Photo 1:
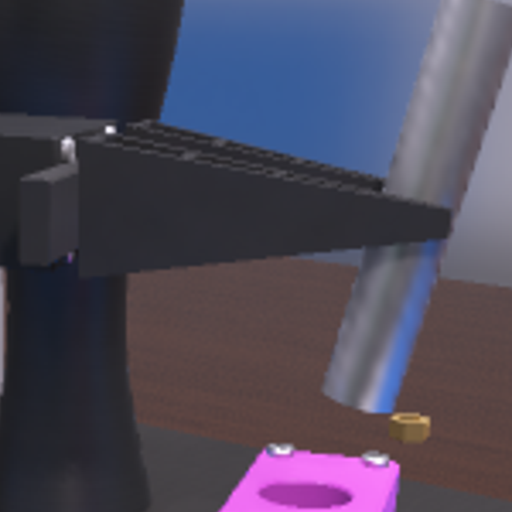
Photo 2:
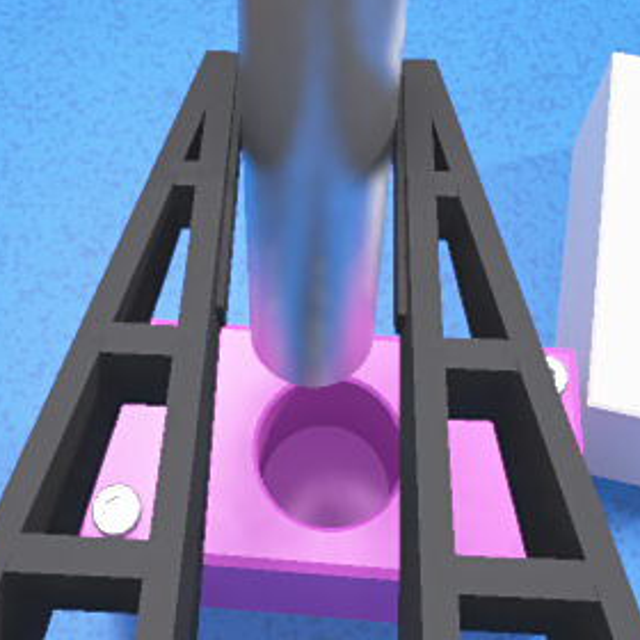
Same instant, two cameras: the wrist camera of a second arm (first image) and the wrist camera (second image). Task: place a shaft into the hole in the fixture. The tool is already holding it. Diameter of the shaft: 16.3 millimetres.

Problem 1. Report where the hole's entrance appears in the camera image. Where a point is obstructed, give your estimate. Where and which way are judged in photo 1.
(304, 493)

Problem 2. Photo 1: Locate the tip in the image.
(357, 399)

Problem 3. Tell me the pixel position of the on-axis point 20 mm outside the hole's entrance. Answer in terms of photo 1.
(312, 403)

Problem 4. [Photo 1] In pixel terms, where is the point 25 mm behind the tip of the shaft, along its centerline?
(394, 284)

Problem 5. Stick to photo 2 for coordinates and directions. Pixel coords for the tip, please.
(311, 331)

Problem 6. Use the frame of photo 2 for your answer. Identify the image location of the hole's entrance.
(329, 449)

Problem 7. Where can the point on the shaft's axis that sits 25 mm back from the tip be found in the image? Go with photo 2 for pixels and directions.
(315, 210)

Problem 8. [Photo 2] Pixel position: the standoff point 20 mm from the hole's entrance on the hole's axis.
(334, 406)

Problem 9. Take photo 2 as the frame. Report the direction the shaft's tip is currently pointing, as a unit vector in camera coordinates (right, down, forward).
[-0.01, 0.73, 0.68]

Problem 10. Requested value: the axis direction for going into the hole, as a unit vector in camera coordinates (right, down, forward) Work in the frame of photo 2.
[0.00, 0.57, 0.82]

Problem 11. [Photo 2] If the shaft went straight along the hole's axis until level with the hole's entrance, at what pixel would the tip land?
(309, 382)

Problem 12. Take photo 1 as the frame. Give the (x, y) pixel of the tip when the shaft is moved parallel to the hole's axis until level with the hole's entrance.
(348, 493)

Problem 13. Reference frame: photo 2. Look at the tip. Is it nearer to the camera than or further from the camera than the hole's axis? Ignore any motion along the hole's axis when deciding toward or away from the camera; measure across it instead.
further

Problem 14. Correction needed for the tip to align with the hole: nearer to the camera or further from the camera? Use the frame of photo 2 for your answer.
nearer

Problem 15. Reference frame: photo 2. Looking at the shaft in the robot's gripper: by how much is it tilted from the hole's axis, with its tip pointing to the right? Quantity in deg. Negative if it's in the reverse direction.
0.9

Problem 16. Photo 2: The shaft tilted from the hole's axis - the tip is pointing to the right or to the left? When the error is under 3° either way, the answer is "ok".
ok

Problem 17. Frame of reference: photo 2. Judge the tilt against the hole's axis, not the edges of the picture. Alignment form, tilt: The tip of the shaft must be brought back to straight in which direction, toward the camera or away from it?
The tip must be brought back 12.2° away from the camera.

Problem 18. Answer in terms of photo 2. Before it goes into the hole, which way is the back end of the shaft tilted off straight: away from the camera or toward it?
The back end is tilted 12.2° away from the camera.

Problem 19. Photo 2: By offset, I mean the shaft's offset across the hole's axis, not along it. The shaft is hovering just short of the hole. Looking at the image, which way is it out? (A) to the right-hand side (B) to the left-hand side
B

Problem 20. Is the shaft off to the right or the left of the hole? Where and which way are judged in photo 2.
It's off to the left.

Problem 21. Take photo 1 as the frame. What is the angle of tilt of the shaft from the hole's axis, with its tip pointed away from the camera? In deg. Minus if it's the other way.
0.7
